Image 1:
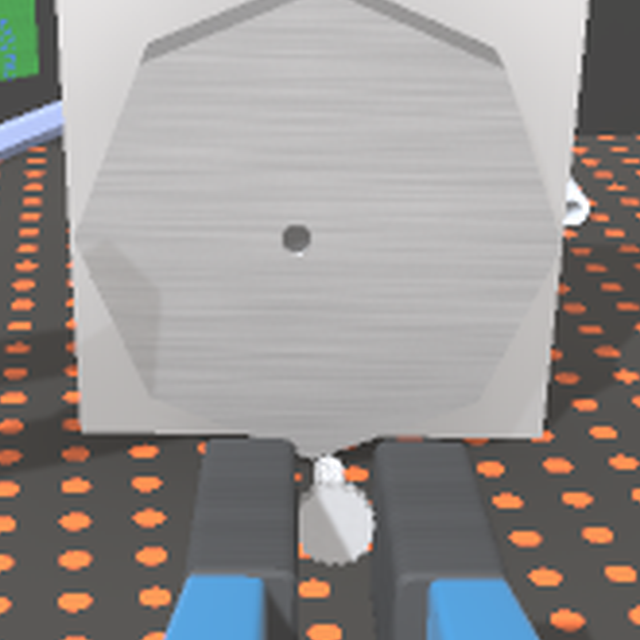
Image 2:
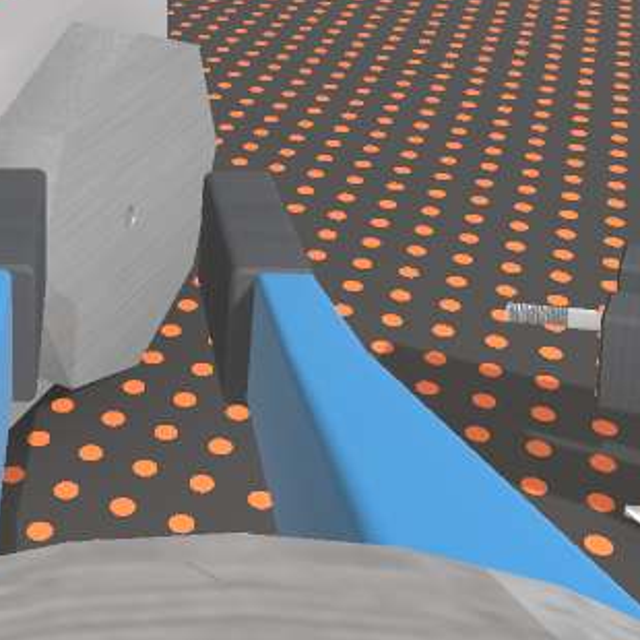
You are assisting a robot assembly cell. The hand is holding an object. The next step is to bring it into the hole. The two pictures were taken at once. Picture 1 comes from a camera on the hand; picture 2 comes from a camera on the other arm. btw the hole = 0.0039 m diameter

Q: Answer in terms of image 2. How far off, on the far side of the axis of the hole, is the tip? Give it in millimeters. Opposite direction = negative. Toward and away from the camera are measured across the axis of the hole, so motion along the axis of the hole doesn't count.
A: 3.4

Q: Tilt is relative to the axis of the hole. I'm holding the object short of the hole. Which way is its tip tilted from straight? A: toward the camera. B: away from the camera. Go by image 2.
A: B

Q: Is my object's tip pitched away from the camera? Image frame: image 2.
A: Yes.

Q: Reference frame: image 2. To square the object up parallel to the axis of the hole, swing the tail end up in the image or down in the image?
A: Down

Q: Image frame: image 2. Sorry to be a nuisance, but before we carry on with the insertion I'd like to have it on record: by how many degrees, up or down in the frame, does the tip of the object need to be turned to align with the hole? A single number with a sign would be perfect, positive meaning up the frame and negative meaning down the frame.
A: +9°
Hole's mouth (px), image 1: x=296, y=239
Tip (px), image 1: x=328, y=470
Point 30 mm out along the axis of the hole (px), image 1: x=297, y=324
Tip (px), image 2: x=508, y=311
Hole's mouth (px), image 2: x=129, y=216
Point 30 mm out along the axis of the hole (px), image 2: x=292, y=258
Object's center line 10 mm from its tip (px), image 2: x=579, y=318
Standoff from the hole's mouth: 63.4 mm
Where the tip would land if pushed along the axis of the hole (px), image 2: x=138, y=217
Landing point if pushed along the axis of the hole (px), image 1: x=318, y=250

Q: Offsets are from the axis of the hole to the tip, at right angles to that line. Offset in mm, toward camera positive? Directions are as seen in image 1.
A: -1.7 mm

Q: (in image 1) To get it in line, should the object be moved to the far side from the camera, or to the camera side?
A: To the camera side, 1.7 mm.

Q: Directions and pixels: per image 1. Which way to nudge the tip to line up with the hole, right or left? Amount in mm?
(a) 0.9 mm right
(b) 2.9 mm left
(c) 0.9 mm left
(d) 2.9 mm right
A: b
